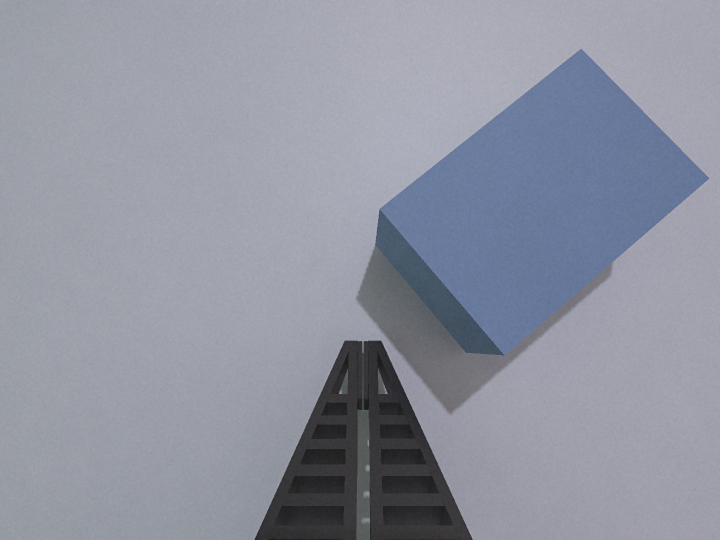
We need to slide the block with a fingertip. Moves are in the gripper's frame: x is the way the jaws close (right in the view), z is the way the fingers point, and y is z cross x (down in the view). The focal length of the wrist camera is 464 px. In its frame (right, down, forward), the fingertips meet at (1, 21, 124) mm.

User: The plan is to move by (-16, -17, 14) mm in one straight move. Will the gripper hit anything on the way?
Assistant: No
